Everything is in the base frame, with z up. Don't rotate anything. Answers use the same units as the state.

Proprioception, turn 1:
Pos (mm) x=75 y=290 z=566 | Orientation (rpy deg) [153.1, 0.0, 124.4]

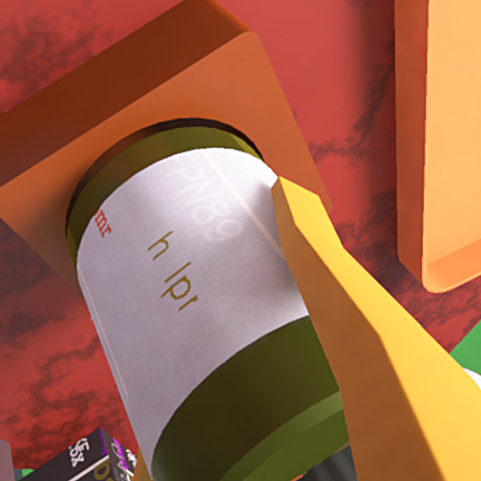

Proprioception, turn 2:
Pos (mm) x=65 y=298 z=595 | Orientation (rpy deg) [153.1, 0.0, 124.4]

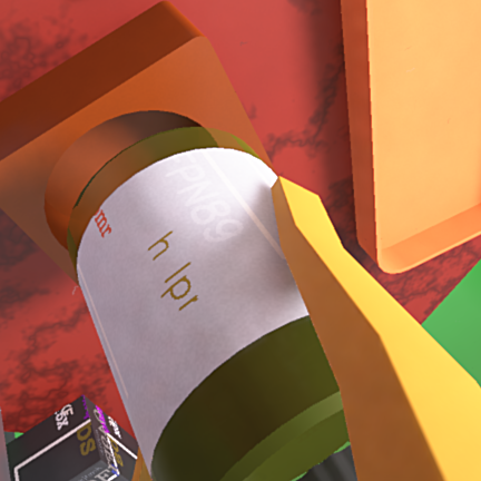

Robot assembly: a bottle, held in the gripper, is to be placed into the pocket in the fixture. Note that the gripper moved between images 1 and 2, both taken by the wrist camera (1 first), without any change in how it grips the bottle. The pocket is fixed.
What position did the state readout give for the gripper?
x=65 y=298 z=595
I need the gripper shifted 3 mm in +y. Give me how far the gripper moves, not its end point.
x=0 y=3 z=0
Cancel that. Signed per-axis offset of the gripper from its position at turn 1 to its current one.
x=-10 y=8 z=29
